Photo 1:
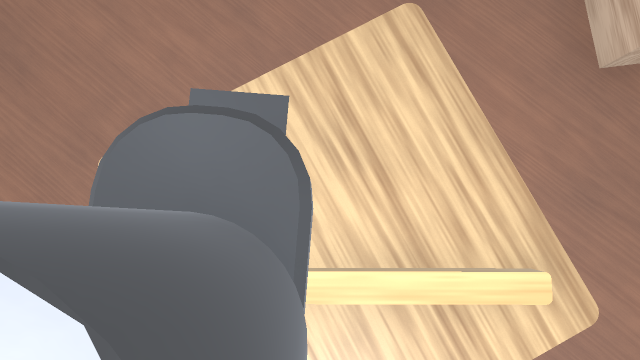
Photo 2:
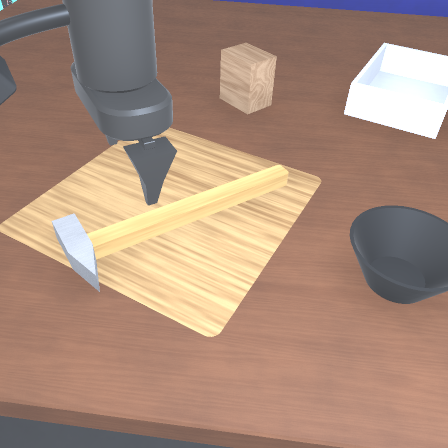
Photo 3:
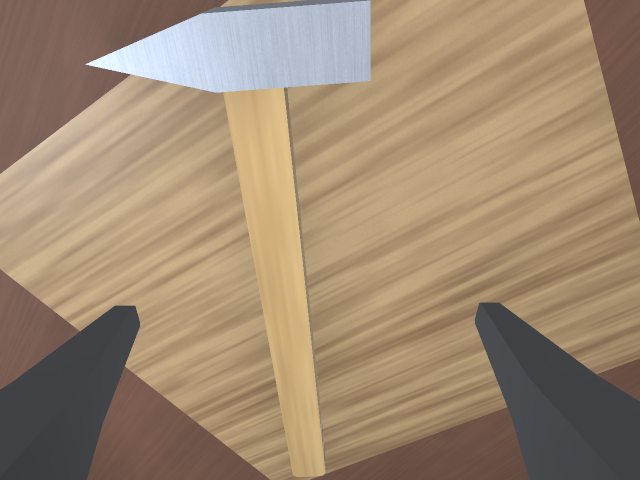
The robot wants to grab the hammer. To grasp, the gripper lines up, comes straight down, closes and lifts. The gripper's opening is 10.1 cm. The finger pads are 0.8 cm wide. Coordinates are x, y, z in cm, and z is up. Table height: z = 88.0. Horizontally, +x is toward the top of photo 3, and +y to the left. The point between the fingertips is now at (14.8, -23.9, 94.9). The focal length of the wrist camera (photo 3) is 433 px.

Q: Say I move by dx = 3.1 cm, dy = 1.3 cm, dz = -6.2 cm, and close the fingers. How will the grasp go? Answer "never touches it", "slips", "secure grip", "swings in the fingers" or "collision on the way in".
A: secure grip
